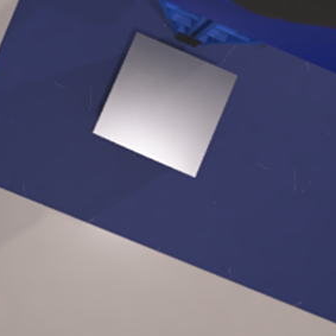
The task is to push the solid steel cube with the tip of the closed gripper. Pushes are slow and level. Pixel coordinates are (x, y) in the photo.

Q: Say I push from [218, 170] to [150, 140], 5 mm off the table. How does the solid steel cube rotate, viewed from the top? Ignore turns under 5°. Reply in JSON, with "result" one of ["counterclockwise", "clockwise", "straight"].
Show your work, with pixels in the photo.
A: In the photo, it goes mostly left.
The center of mass is at [160, 104].
The push's line passes below the center of mass.
Pushing left, below the center of mass, turns it clockwise.
Answer: {"result": "clockwise"}
